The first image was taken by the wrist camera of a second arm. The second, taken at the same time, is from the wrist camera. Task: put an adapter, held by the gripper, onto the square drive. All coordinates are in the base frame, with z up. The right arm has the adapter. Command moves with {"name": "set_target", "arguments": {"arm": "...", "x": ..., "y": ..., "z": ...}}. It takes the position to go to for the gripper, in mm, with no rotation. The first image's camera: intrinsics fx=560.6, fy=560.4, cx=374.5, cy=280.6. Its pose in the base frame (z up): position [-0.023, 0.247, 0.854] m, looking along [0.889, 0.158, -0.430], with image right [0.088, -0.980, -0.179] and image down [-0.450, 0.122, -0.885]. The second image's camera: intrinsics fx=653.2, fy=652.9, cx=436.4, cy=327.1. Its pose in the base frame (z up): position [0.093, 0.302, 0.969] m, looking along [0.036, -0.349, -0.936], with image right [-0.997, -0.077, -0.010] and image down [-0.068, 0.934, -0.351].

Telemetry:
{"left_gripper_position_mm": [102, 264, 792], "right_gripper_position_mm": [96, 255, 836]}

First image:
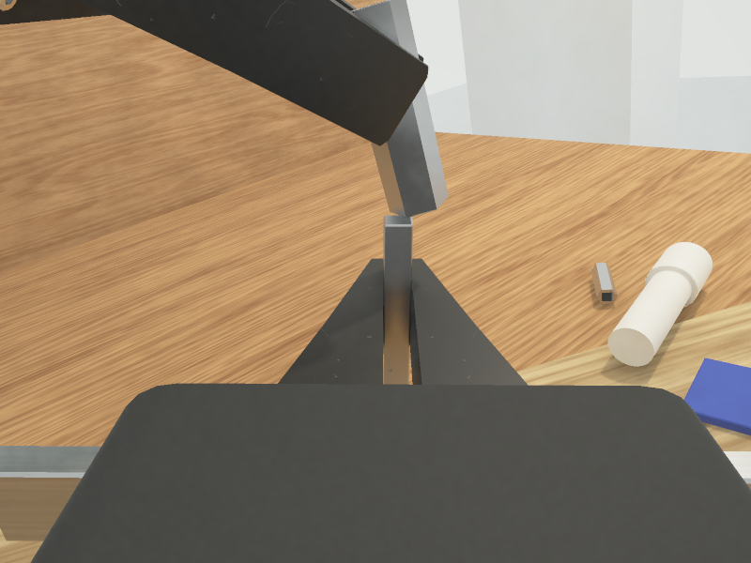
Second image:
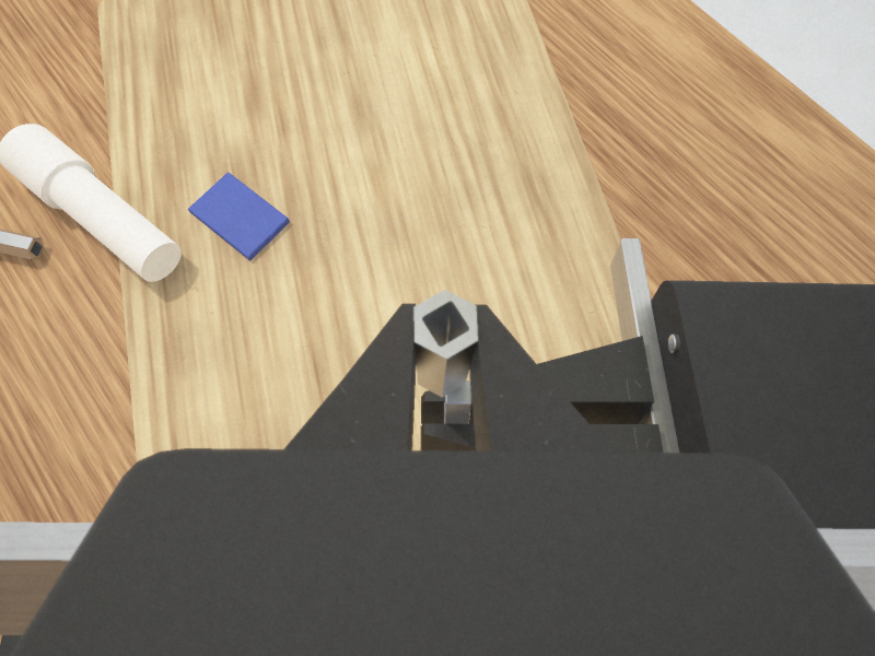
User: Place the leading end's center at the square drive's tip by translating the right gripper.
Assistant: {"name": "set_target", "arguments": {"arm": "right", "x": 91, "y": 260, "z": 835}}
